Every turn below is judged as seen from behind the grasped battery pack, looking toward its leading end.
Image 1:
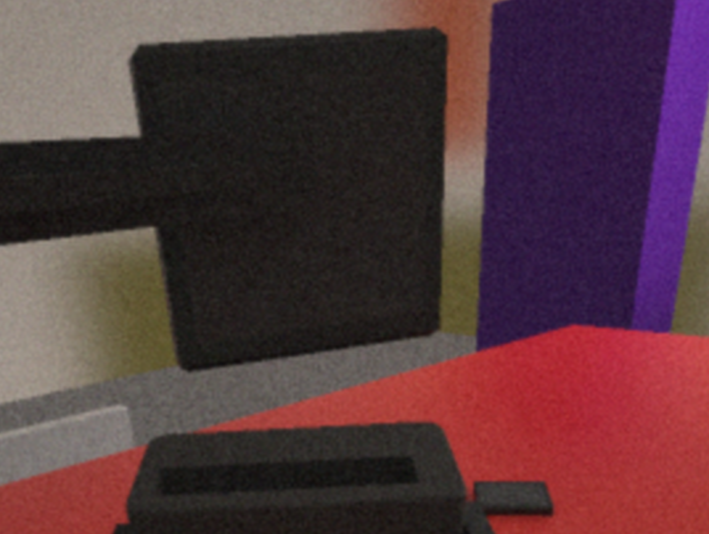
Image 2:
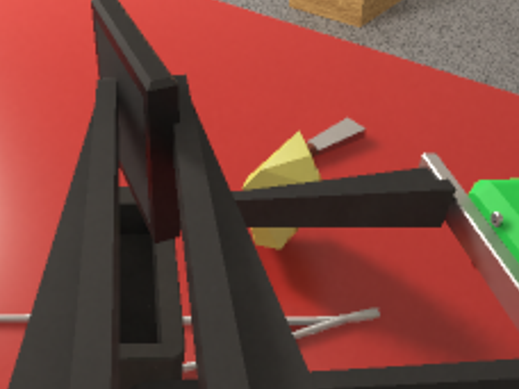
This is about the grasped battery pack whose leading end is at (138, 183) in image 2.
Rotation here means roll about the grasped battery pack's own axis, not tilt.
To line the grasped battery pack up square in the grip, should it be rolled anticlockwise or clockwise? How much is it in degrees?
16° clockwise
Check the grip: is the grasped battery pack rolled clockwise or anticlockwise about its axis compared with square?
anticlockwise
